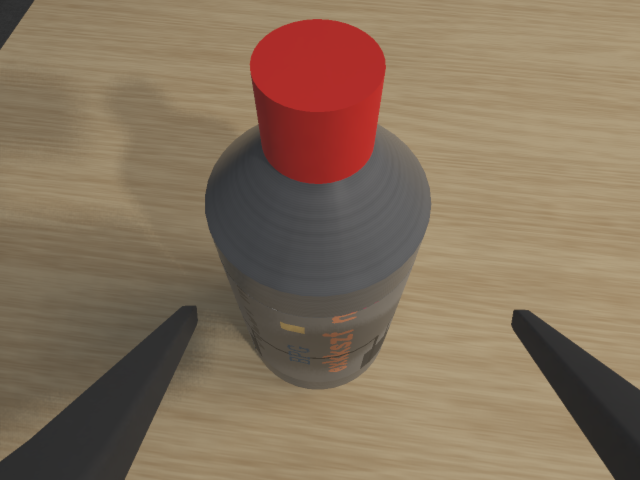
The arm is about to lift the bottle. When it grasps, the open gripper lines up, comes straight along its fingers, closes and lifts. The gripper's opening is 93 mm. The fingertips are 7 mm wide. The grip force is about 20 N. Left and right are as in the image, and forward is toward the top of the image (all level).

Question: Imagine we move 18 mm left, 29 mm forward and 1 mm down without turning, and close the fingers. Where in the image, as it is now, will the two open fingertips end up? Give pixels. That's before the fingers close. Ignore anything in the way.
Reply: (154, 231) and (439, 234)

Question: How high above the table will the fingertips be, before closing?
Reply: 86 mm

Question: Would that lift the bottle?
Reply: Yes

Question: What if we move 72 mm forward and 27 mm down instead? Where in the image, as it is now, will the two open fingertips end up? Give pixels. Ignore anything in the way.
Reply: (233, 175) and (454, 177)

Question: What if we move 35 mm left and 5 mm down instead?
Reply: (86, 320) and (391, 323)

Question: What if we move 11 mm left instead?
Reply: (161, 313) and (476, 317)

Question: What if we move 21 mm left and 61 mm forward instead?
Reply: (161, 154) and (419, 157)
